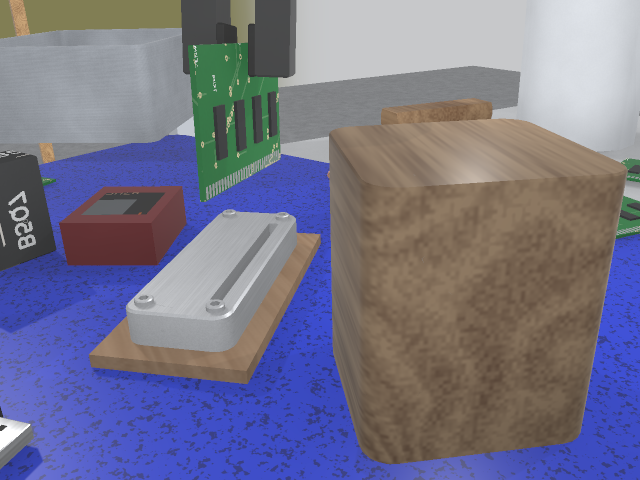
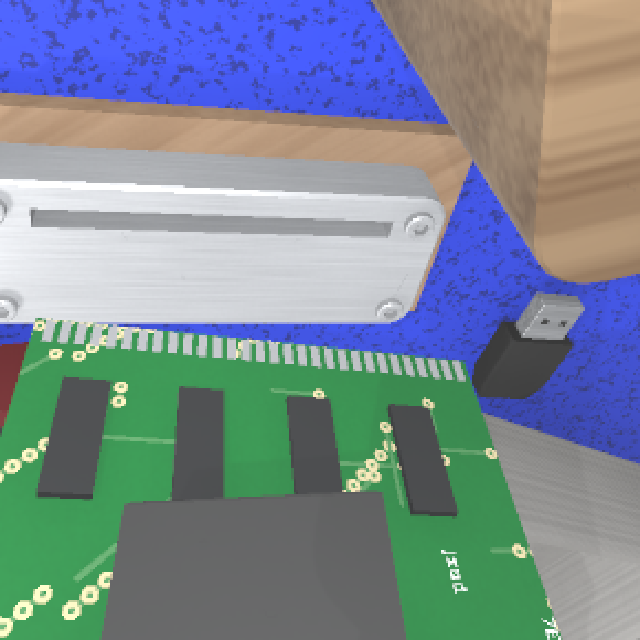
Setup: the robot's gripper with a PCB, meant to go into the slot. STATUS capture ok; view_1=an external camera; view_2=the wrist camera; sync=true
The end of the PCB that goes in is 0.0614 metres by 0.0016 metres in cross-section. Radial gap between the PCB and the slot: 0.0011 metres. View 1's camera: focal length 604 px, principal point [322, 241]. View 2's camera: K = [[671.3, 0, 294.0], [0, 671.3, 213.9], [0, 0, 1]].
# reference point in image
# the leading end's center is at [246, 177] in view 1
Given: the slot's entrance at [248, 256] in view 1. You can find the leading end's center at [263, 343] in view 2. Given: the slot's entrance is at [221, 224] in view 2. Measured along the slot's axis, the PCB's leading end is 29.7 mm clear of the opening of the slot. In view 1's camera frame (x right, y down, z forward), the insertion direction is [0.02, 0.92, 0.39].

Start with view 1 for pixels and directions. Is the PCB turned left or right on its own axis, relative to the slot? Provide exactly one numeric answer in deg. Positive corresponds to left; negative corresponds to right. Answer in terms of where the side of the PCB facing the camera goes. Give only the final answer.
4

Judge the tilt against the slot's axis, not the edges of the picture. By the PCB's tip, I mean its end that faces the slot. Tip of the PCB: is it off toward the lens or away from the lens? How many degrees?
Toward the lens, 4°

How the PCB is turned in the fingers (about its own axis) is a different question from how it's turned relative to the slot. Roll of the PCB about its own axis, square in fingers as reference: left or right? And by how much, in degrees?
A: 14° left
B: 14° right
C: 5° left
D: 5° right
A

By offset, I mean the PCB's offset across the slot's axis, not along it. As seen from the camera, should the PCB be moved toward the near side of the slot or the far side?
far

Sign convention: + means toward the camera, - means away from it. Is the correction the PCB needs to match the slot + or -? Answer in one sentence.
The correction is -.

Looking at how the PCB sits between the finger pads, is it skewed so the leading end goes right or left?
Right
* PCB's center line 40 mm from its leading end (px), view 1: [239, 46]
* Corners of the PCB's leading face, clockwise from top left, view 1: [201, 201], [275, 159], [279, 159], [207, 201]
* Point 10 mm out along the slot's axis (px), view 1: [246, 229]
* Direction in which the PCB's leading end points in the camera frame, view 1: [0.01, 0.95, 0.33]
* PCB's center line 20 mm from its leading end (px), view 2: [270, 472]
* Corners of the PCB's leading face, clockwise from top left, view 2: [44, 317], [457, 359], [453, 366], [44, 325]
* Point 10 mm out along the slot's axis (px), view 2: [225, 262]
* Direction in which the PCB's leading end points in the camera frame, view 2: [-0.08, -0.62, 0.78]
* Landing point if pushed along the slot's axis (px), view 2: [244, 214]
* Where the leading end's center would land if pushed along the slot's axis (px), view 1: [252, 261]

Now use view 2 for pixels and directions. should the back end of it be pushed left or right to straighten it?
right

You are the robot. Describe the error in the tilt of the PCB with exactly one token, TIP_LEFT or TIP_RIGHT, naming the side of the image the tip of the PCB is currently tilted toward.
TIP_RIGHT
